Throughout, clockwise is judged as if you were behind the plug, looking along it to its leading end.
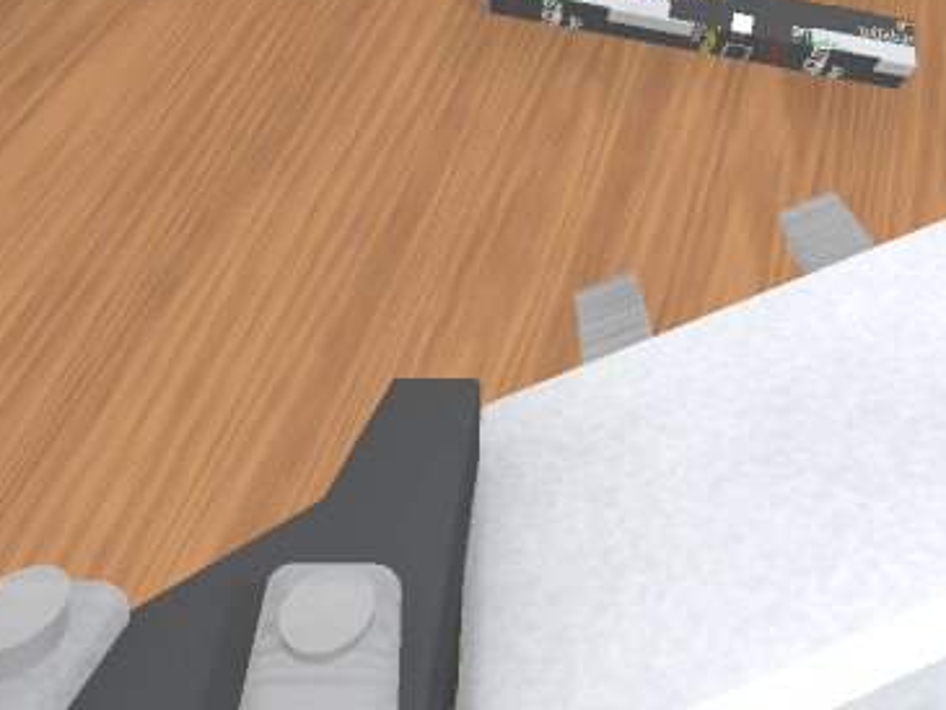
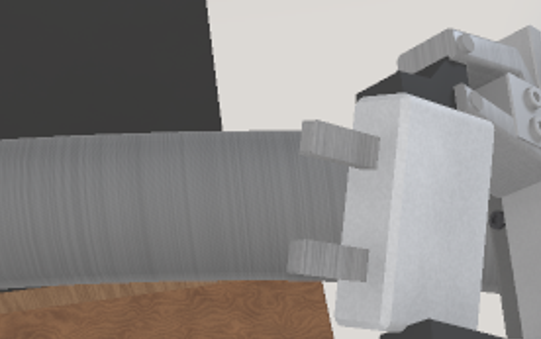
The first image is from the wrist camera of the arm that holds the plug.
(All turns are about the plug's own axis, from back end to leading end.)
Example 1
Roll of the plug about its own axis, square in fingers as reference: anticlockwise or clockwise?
anticlockwise
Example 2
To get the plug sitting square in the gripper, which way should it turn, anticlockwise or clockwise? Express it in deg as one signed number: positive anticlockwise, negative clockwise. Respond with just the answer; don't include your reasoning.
-19.5
